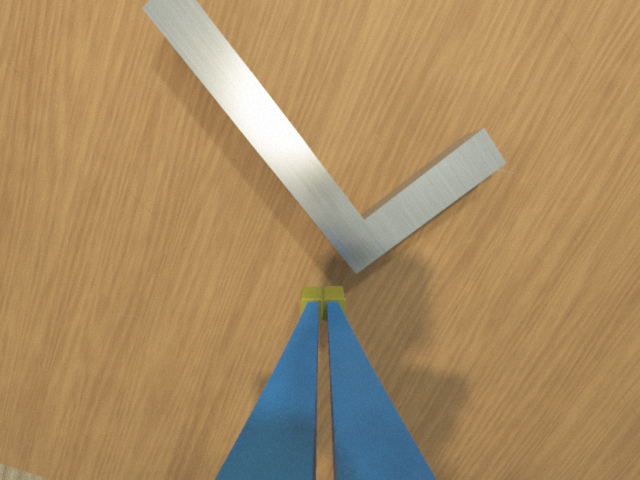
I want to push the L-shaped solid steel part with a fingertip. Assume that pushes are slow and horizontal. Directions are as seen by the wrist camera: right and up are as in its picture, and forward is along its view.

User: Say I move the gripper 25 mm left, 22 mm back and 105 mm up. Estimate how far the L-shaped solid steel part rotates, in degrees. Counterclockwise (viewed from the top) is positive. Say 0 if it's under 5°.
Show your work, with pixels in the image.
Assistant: The push goes from (322, 296) to (266, 73).
In the image, it goes mostly up.
The center of mass is at (325, 158).
The push's line passes left of the center of mass.
Pushing up, left of the center of mass, turns it clockwise.
Answer: -10
